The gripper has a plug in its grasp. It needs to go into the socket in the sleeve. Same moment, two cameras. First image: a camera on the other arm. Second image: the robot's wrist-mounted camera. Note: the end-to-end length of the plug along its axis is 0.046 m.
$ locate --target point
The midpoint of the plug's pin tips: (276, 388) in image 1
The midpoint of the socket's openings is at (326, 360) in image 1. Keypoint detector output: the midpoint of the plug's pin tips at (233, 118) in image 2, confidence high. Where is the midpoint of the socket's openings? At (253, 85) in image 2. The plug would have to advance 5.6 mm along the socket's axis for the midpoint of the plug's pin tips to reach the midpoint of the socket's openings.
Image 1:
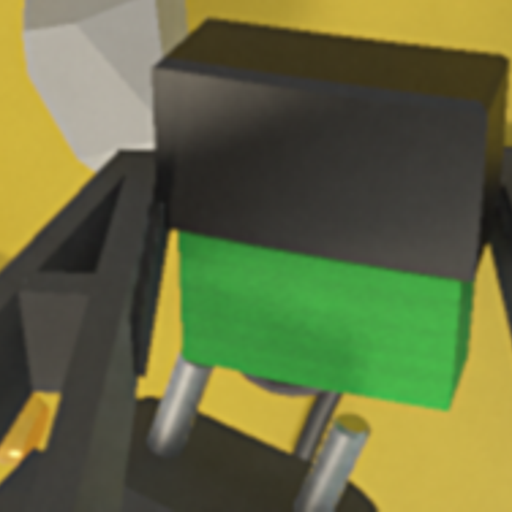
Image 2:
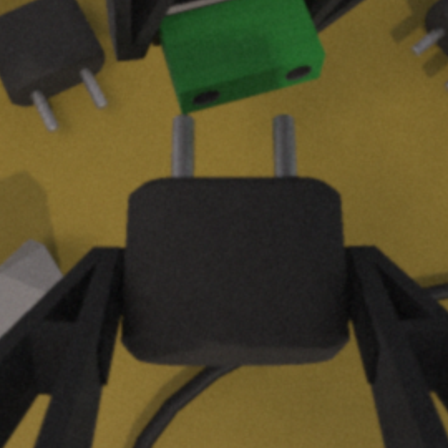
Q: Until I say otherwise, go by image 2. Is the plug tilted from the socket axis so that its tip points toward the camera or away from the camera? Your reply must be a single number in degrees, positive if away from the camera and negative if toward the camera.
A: 7

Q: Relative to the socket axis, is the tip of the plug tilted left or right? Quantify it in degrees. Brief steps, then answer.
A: Tip at (233, 118)
30 mm back along its center line: (234, 269)
If it were straight, that would be at (282, 265)
The difference has a component of 46.1 px left
At about 5.7 px/mm, that's 46.1 / 5.7 = 8.1 mm
Its rear end leans asin(8.1 / 30) = 16° that way, so its tip points right
Answer: right, 16°
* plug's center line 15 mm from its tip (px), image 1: (238, 476)
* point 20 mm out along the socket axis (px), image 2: (285, 177)
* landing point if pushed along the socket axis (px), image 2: (225, 93)
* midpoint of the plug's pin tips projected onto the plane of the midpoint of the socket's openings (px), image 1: (276, 349)
